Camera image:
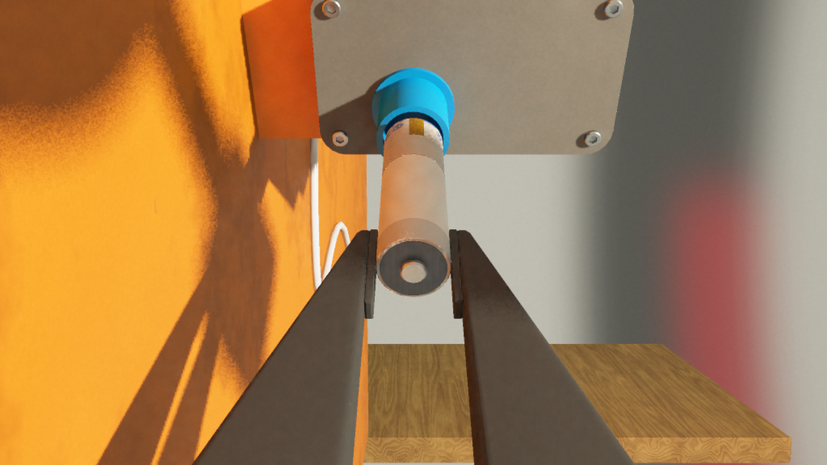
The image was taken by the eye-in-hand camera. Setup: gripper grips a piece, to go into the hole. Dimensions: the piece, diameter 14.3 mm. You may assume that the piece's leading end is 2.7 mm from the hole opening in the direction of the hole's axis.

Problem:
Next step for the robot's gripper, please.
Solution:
It's lined up and straight, so guide it straight in.
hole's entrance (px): [413, 139]
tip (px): [413, 143]
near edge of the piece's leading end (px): [413, 117]
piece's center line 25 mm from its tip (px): [413, 198]
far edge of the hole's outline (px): [413, 166]
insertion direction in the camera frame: [0.00, -0.57, 0.82]
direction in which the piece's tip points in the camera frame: [0.00, -0.57, 0.82]
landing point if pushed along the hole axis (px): [413, 138]
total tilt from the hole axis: 0 deg
